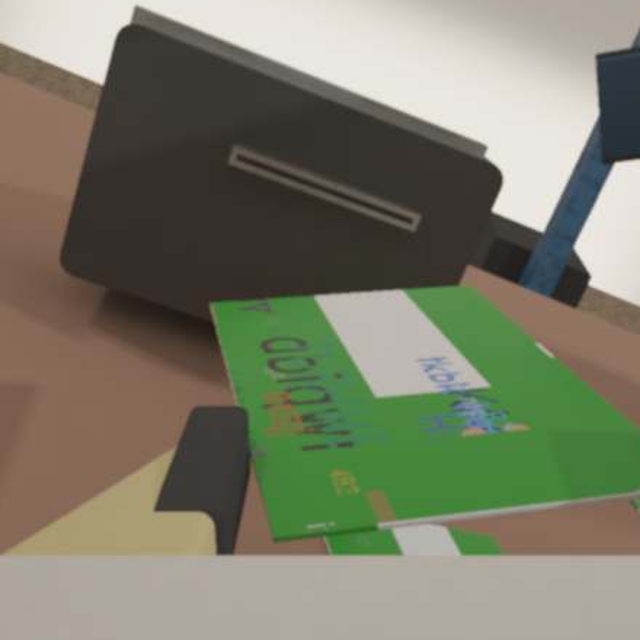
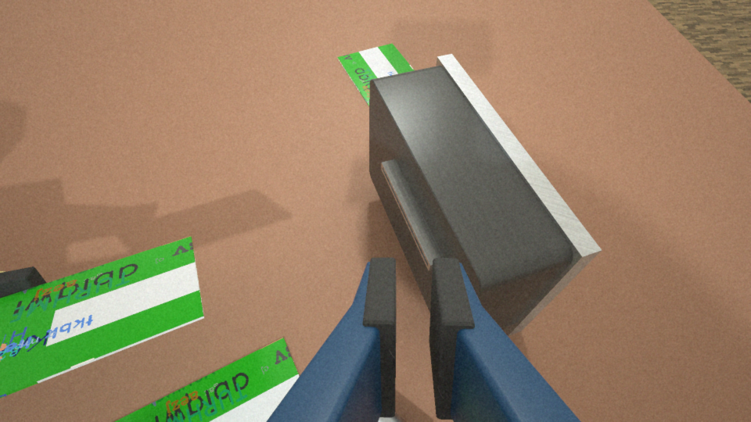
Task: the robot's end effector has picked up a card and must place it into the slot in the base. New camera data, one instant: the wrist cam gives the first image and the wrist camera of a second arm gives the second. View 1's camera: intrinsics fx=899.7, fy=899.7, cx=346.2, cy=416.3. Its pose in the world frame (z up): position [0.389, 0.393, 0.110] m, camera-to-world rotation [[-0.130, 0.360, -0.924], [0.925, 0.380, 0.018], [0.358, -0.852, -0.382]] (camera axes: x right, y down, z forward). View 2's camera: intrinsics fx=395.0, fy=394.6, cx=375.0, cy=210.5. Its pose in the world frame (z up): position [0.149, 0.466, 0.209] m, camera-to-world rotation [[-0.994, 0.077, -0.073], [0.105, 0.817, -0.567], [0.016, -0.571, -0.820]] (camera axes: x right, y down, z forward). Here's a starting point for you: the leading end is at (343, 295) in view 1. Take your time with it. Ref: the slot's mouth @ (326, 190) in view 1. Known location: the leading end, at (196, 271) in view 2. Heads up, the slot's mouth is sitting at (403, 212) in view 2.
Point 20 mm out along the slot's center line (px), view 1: (331, 205)
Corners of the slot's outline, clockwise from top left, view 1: (239, 154), (412, 218), (409, 224), (237, 160)
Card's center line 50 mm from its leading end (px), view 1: (413, 393)
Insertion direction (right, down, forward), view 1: [-0.08, -0.44, 0.90]
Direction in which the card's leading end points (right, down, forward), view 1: [-0.22, -0.42, 0.88]
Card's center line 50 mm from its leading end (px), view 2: (56, 321)
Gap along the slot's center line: 90 mm
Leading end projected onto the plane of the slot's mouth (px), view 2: (401, 214)
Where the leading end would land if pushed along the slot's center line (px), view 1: (319, 198)
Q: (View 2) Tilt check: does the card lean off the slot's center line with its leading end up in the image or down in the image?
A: Up
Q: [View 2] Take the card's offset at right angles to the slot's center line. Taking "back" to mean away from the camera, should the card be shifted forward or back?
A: forward
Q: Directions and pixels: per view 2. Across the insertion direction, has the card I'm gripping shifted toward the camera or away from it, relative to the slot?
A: It has shifted away from the camera.
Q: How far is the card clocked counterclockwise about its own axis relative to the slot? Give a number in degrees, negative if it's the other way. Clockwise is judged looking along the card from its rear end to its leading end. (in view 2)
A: 21
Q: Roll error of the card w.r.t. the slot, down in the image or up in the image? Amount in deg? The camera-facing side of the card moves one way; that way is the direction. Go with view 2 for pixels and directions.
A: Up, 21°
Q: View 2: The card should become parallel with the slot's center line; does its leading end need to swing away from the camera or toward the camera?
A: Toward
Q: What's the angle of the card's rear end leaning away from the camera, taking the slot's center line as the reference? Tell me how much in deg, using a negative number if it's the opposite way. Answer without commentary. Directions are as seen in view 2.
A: -7
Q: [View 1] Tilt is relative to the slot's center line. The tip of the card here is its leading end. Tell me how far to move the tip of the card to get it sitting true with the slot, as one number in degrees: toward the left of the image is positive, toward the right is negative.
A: -8°
